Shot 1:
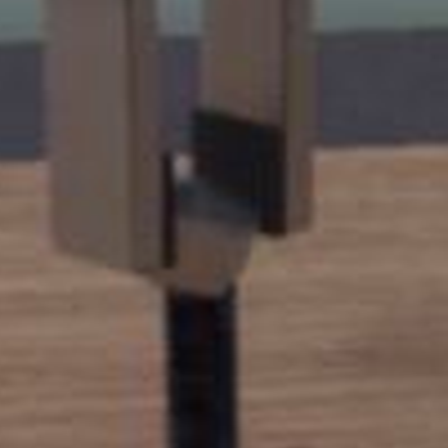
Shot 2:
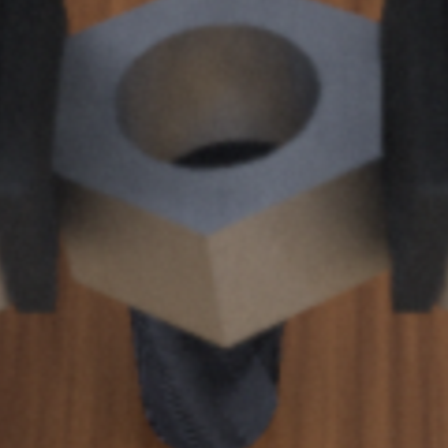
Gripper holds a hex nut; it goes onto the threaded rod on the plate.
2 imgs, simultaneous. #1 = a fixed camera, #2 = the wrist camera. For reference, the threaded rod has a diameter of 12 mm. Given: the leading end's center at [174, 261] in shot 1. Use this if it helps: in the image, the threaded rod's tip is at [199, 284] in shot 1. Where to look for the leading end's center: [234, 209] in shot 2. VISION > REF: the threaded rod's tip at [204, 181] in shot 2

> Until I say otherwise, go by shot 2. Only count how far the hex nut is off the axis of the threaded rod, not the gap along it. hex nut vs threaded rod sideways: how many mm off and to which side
1.9 mm, right

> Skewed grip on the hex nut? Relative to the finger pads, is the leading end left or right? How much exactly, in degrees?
Right, 6 deg

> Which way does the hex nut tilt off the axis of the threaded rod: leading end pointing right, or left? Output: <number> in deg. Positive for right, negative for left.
6

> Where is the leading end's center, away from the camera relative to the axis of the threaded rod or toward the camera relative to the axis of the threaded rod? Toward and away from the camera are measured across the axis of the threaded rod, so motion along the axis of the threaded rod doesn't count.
Toward

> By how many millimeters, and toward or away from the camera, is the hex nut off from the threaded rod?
3.6 mm toward the camera.

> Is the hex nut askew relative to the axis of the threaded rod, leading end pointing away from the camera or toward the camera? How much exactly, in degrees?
Toward, 18 deg

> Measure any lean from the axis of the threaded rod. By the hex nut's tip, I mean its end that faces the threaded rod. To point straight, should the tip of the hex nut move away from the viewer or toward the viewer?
away
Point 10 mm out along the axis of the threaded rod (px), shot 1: [198, 222]
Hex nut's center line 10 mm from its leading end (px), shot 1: [192, 204]
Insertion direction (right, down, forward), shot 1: [-0.01, 0.96, 0.27]
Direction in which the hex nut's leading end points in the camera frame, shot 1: [-0.31, 0.87, 0.38]
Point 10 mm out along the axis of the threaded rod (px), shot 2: [203, 111]
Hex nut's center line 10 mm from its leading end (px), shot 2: [217, 96]
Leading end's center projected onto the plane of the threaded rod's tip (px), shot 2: [233, 231]
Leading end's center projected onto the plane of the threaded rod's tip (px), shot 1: [175, 282]
